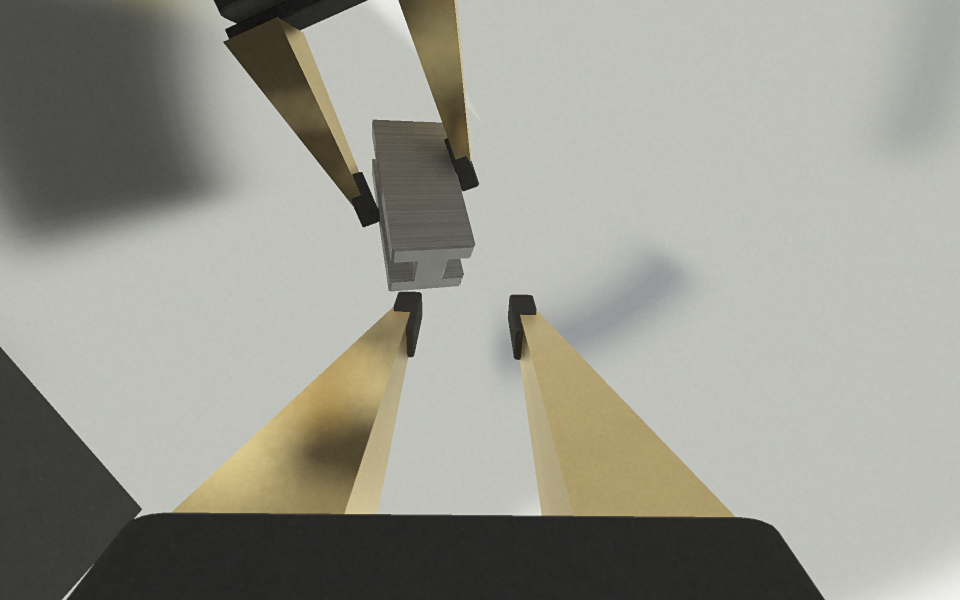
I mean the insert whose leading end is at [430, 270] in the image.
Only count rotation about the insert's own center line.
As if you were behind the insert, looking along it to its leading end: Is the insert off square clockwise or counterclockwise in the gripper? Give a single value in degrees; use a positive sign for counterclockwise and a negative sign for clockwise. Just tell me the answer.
+29
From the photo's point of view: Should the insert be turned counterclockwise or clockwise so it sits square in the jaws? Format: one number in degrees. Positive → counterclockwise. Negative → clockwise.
+29
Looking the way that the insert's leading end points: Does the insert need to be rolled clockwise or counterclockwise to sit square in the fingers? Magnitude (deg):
clockwise, 29°
